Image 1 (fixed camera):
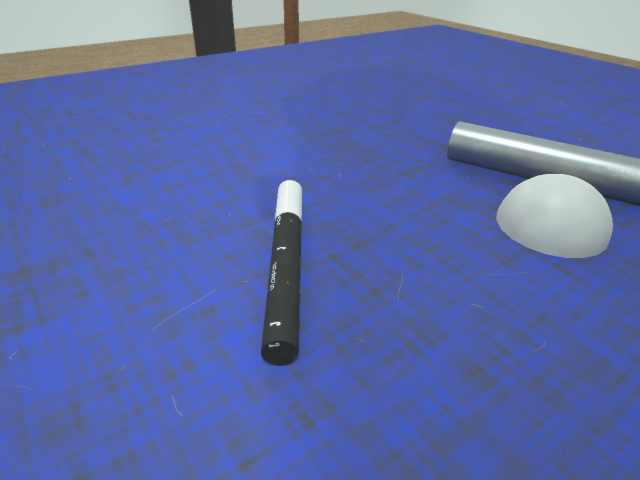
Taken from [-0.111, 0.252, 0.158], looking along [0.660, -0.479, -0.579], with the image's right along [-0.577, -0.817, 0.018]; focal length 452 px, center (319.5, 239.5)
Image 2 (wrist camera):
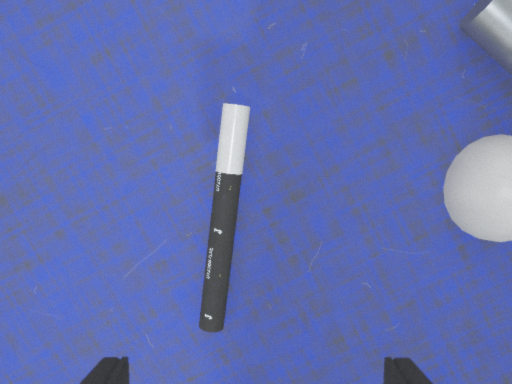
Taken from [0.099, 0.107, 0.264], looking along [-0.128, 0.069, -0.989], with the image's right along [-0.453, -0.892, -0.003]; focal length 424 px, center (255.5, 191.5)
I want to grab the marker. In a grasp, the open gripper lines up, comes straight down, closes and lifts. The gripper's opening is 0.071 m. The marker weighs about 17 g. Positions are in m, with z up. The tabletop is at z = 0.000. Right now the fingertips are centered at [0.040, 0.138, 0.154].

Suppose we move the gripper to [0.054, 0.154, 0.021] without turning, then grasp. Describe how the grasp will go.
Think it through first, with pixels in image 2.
Open fingertips: [161, 235] and [282, 235]
Their height above the table: 0.021 m
Way in: clear.
Between the pads: nothing. They close 0.005 m short of it.
Answer: The fingers miss it, and close on air.

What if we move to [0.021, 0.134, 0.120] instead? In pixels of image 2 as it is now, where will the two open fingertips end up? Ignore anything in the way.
[191, 357] and [386, 357]

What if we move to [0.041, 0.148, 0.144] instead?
[108, 362] and [341, 363]

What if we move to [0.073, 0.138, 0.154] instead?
[69, 269] and [332, 269]

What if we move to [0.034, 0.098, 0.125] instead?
[264, 289] and [471, 289]

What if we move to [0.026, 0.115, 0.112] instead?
[233, 314] and [421, 314]

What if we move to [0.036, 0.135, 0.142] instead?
[155, 355] and [385, 356]

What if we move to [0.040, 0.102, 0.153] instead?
[241, 316] and [499, 316]
